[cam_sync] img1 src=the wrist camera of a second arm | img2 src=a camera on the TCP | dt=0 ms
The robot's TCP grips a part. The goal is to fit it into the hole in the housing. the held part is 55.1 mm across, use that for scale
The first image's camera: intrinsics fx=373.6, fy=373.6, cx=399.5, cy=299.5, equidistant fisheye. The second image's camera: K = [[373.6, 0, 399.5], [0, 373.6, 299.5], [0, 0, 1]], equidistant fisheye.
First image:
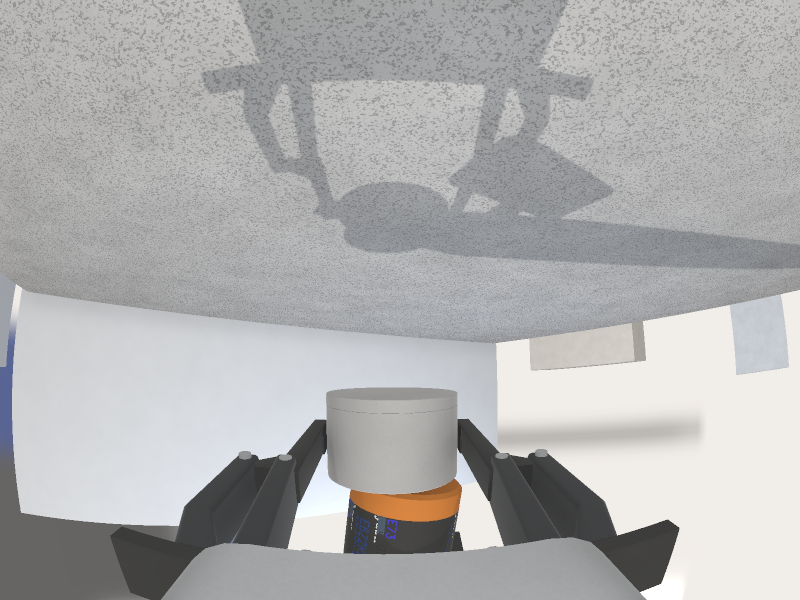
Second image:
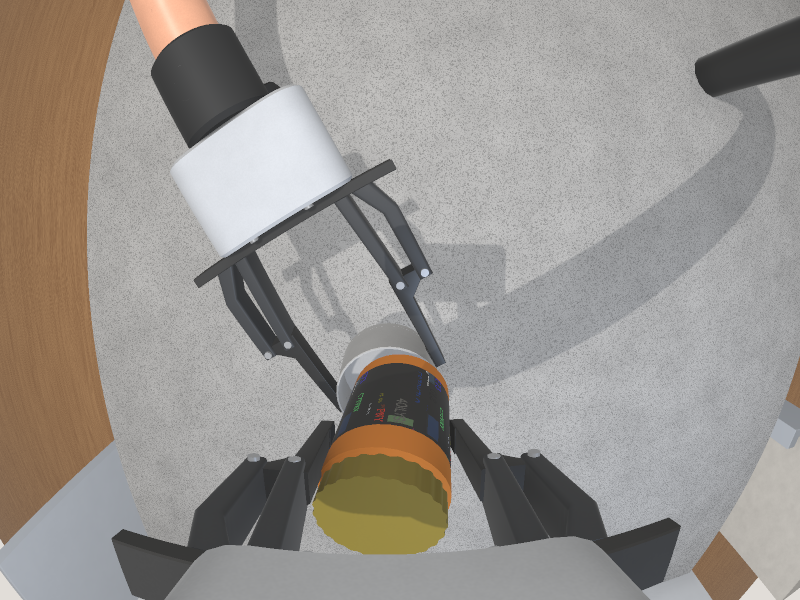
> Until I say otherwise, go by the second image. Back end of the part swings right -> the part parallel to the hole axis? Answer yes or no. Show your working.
Leading end at (401, 394)
50 mm back along its center line: (391, 450)
If it were straight, that would be at (405, 447)
The difference has a component of 13.9 px left
At about 2.13 px/mm, that's 13.9 / 2.13 = 6.5 mm
Its back end leans asin(6.5 / 50) = 7° that way, so its leading end points right
Final answer: Yes
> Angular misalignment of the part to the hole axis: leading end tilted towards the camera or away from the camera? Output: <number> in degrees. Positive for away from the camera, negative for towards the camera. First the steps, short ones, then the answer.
Leading end at (401, 394)
50 mm back along its center line: (391, 450)
If it were straight, that would be at (405, 447)
The difference has a component of 2.4 px away from the camera
At about 1.61 px/mm, that's 2.4 / 1.61 = 1.5 mm
Its back end leans asin(1.5 / 50) = 2° that way, so its leading end points towards the camera
Final answer: -2
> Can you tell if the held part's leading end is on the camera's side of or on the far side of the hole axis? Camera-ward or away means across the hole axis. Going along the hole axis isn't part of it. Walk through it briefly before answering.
The second image: leading end at (401, 394), hole at (388, 395)
The first image: leading end at (407, 477), hole at (392, 472)
Let g be the gap along the axis, d the offset away from the second image's camera, and s the offset to the right in the second image
s ≈ 7.5 mm
In the second image it looks -0.1 mm out along the axis: 0.51 g + 0.86 d - 0.03 s = -0.1
In the first image it looks 2.9 mm out along the axis: 0.95 g - 0.27 d - 0.14 s = 2.9
Solving: g = 3.6 mm, d = -2.0 mm
Final answer: Camera's side
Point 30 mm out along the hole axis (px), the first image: (392, 525)
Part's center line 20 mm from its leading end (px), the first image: (402, 513)
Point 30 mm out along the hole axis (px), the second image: (389, 423)
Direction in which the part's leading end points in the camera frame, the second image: [0.09, -0.31, 0.95]
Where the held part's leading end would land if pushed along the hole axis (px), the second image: (401, 391)
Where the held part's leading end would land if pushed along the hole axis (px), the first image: (407, 471)
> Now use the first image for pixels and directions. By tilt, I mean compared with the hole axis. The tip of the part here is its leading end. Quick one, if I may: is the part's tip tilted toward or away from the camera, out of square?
Away
